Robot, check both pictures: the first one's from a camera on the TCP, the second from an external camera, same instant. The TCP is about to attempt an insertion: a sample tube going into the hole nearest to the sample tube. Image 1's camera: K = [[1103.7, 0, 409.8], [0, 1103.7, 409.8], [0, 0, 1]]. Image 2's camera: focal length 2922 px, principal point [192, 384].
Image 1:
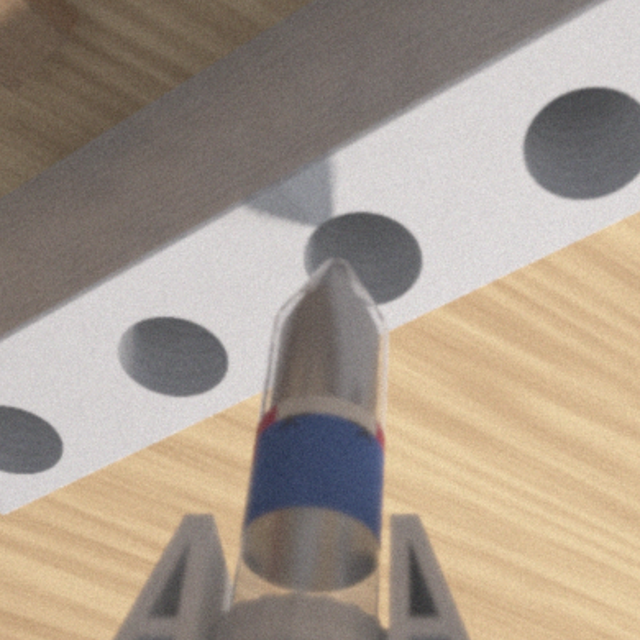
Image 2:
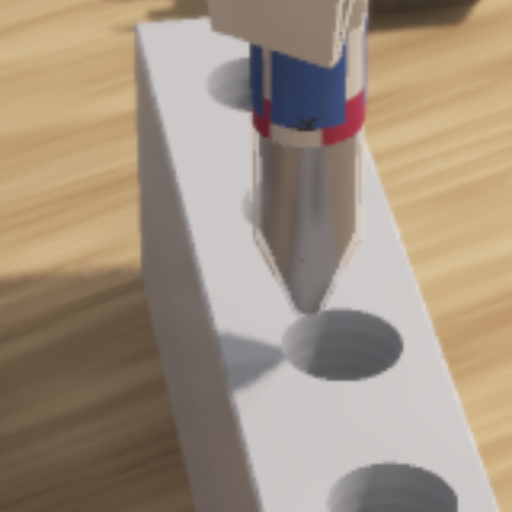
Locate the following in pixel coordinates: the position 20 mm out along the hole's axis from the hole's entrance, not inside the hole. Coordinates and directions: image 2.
[344, 229]
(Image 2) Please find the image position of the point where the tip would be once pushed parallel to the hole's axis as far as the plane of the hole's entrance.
[307, 350]
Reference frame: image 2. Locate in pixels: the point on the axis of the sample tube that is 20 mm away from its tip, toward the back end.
[307, 196]
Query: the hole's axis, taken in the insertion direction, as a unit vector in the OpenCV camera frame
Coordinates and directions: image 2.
[0.02, 0.80, 0.60]
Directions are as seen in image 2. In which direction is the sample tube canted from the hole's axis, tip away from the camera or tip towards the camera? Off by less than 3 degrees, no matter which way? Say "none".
none
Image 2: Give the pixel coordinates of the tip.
[307, 312]
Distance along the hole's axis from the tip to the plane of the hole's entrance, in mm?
6.8 mm
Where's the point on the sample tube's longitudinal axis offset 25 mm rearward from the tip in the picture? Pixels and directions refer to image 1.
[325, 393]
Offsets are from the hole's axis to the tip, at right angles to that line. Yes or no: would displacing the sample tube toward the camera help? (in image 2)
No
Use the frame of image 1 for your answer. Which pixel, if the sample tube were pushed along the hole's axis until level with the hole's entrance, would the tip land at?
[338, 238]
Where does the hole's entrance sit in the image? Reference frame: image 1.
[362, 261]
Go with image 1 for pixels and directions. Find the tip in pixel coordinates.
[336, 268]
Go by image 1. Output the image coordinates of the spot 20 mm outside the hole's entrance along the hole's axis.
[358, 352]
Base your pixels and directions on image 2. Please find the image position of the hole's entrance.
[342, 344]
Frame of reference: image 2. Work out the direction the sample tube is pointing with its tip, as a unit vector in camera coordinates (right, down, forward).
[0.02, 0.79, 0.61]
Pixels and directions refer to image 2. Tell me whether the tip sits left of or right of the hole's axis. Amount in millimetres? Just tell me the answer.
5.0 mm left
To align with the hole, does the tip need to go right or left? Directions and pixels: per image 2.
Right
